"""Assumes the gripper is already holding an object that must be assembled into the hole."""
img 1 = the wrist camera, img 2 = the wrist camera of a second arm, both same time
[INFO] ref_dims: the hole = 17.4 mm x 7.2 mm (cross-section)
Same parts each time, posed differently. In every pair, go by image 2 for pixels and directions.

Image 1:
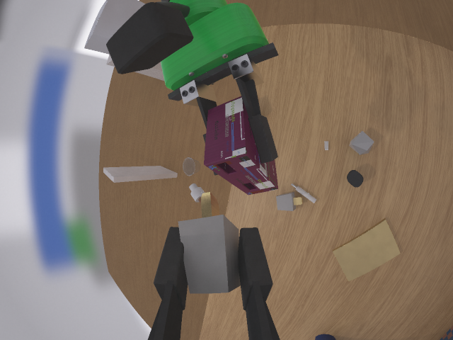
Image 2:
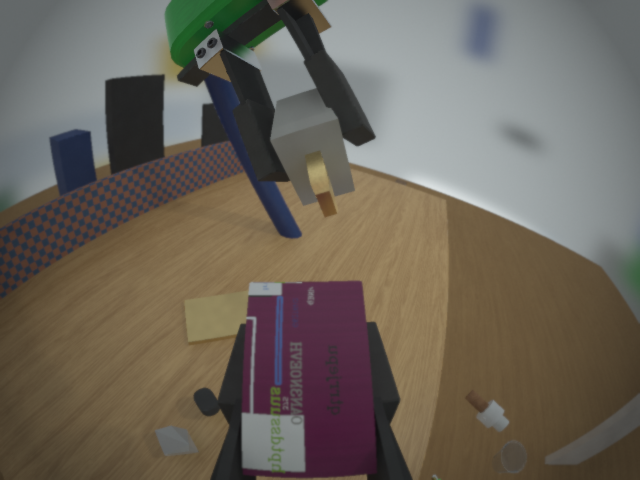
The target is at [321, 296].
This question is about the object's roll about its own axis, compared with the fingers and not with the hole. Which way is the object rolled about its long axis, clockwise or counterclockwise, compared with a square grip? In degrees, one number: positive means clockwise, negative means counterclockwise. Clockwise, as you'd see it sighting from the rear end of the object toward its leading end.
-18
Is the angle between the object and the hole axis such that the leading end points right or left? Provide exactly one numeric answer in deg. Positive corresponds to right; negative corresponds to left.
8
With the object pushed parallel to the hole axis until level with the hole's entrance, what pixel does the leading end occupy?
[331, 274]
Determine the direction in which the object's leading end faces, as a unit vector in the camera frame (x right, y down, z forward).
[0.16, 0.83, -0.53]

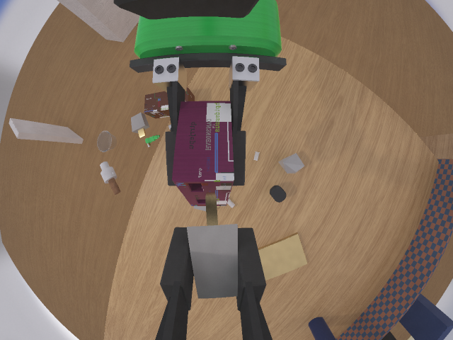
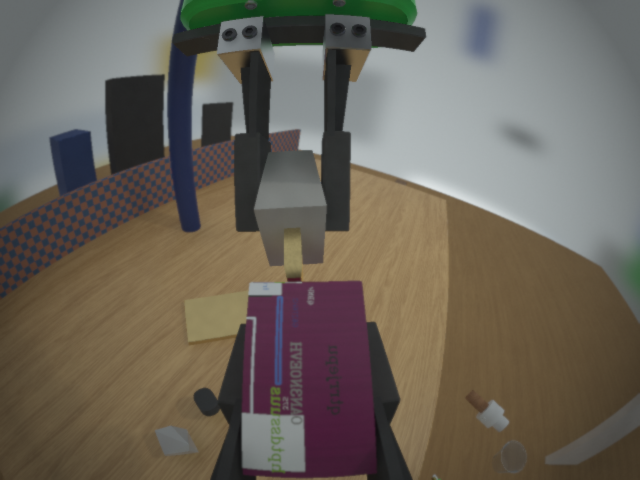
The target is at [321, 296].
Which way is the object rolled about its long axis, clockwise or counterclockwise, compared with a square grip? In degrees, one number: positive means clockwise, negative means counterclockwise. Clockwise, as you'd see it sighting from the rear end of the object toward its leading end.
0
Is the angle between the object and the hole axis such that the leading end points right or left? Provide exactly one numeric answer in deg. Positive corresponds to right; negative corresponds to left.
3
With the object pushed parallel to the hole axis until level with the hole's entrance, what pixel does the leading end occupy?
[295, 297]
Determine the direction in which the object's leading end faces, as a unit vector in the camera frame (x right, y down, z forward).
[0.08, 0.82, -0.56]

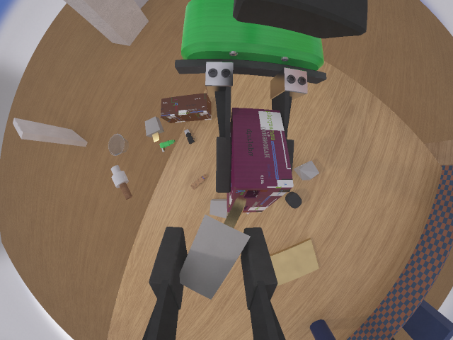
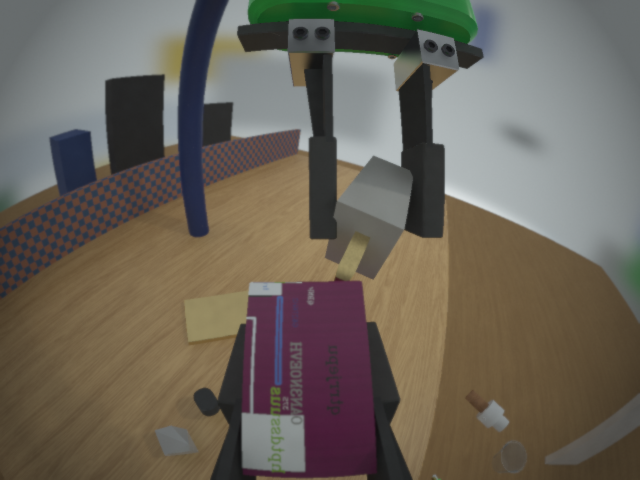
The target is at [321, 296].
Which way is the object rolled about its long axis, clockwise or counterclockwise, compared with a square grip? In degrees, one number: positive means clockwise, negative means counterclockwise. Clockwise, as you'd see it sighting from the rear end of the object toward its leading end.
-5
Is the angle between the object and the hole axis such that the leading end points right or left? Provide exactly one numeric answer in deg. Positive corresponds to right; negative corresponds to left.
-27
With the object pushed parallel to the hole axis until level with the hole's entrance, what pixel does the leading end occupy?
[339, 296]
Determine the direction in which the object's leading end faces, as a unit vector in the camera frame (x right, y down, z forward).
[-0.43, 0.73, -0.53]

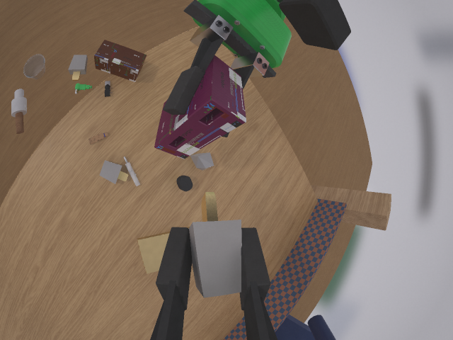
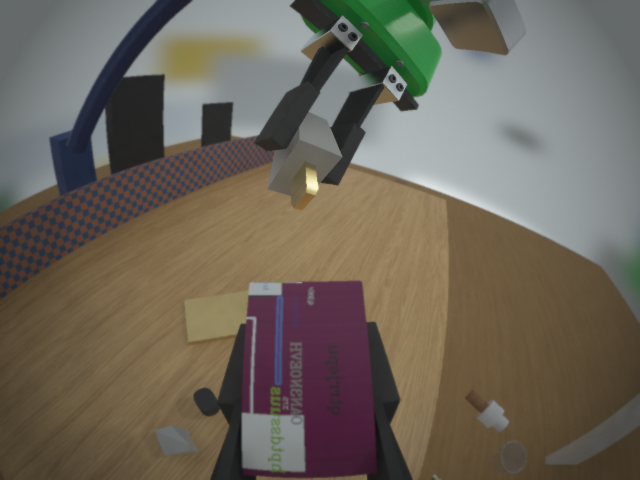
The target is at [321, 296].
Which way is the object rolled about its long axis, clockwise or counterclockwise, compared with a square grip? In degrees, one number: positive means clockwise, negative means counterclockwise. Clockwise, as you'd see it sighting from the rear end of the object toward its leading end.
13
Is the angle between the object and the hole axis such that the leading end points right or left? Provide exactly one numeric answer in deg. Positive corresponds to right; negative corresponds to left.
3
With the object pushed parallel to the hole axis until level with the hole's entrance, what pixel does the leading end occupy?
[304, 305]
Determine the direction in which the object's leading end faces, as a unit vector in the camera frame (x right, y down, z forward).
[0.08, 0.86, -0.50]
